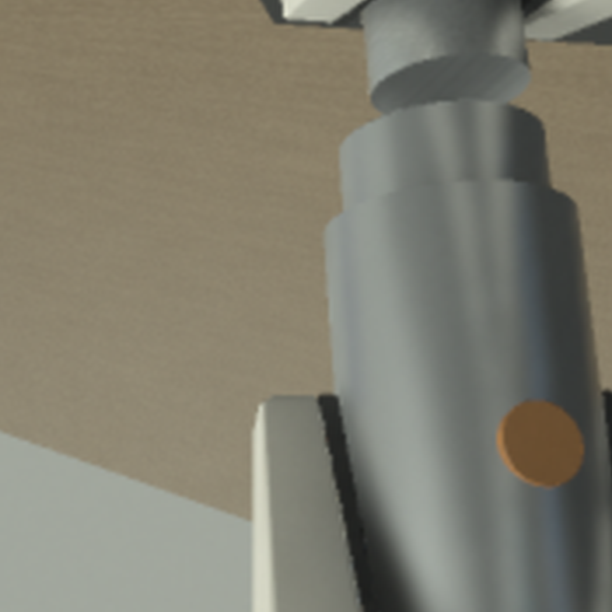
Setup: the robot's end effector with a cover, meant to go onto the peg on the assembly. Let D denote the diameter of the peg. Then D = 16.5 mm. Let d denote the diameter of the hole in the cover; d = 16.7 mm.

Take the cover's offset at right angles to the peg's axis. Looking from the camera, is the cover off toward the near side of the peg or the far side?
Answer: Far side
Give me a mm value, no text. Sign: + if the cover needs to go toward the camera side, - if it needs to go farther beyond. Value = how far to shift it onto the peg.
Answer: 4.1
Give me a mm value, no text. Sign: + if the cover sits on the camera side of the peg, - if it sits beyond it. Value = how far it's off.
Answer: -4.1
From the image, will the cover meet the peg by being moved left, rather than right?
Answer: No
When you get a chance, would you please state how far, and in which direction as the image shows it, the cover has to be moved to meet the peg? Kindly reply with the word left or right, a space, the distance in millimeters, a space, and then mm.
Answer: right 1.6 mm
